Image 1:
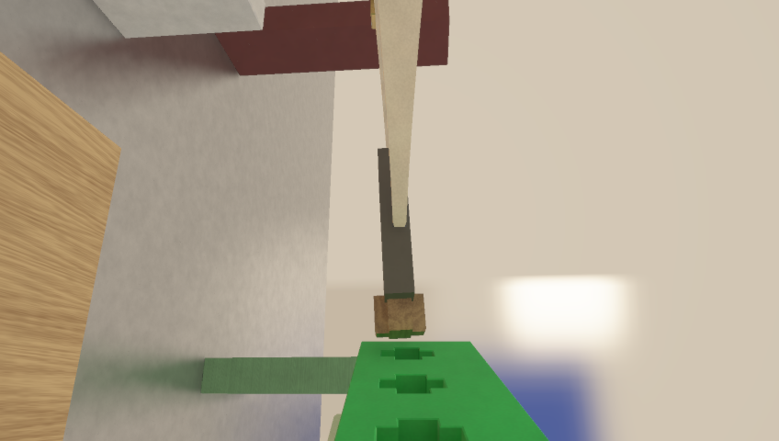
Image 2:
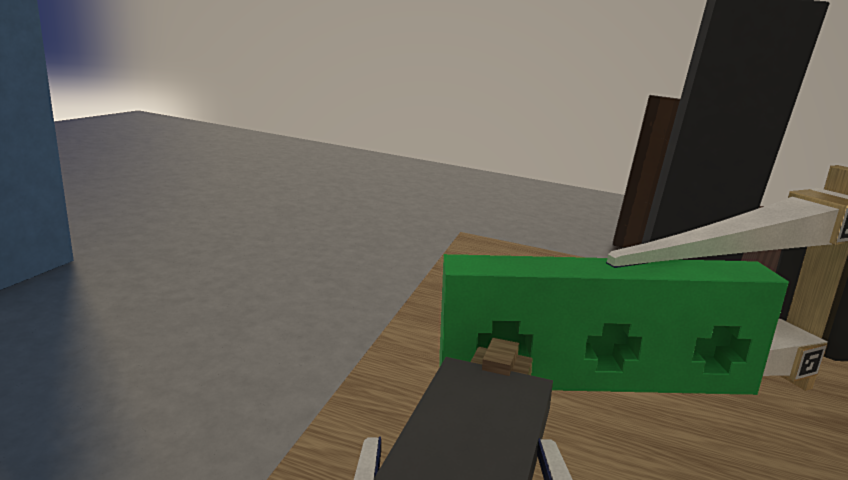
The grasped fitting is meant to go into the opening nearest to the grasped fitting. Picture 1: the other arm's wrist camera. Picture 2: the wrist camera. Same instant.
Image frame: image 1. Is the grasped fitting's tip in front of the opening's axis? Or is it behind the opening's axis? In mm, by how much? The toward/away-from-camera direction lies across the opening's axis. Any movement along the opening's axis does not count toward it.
Behind, 1 mm
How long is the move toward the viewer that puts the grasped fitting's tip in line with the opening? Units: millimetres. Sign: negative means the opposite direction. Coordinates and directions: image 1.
+1
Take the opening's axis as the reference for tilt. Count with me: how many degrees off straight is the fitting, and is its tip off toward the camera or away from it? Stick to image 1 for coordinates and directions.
21 degrees, toward the camera.
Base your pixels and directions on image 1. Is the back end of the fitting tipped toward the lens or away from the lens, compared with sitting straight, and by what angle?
Away from the lens, 21°
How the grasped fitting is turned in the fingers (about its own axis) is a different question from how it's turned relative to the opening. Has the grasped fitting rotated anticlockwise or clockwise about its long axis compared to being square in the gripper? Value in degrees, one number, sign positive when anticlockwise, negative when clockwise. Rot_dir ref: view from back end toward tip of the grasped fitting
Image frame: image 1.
+1
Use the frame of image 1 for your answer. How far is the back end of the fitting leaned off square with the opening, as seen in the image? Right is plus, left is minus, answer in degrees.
-3°
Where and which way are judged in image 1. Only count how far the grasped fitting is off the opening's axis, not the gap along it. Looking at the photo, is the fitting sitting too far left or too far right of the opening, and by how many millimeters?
Too far left, 3 mm
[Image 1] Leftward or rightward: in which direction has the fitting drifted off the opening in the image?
Leftward
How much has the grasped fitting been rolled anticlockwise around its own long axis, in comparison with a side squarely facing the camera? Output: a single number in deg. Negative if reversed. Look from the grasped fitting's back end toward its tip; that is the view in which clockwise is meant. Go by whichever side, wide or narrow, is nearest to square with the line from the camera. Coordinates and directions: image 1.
+2
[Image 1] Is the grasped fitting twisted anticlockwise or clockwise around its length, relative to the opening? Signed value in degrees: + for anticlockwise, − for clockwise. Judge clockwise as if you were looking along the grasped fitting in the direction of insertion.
+1
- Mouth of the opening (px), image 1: [407, 353]
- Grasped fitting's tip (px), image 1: [400, 334]
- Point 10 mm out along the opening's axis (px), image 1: [407, 327]
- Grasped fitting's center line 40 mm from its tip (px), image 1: [394, 239]
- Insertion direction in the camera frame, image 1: [0.00, 1.00, -0.04]
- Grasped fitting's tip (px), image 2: [504, 362]
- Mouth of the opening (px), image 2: [504, 345]
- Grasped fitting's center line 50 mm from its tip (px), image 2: [464, 460]
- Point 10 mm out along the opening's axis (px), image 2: [508, 360]
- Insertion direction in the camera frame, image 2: [0.00, -0.34, 0.94]
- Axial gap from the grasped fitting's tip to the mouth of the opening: 7 mm
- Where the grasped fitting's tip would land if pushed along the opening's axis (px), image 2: [501, 352]
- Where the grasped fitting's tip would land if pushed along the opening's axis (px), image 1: [400, 352]
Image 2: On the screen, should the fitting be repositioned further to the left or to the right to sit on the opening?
It should be repositioned further to the right.
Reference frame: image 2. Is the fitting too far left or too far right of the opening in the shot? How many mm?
Left, 1 mm
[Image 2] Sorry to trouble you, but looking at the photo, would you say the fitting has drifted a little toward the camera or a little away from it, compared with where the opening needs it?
away
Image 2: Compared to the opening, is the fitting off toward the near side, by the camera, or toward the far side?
Toward the far side, 2 mm.
